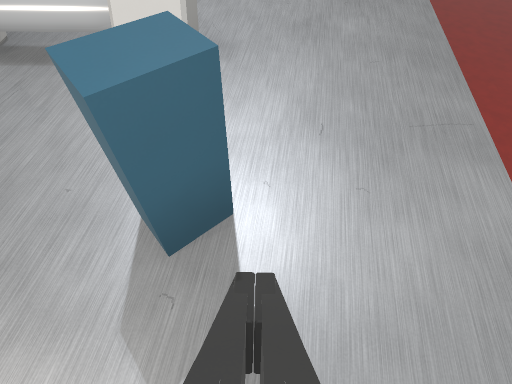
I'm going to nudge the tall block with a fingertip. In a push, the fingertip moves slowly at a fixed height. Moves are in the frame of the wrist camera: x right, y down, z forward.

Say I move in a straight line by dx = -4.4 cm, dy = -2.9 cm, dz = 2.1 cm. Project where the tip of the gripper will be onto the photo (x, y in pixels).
(153, 212)

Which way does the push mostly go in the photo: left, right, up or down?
left

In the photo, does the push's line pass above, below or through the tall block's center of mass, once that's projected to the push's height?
Below it

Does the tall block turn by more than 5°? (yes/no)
yes
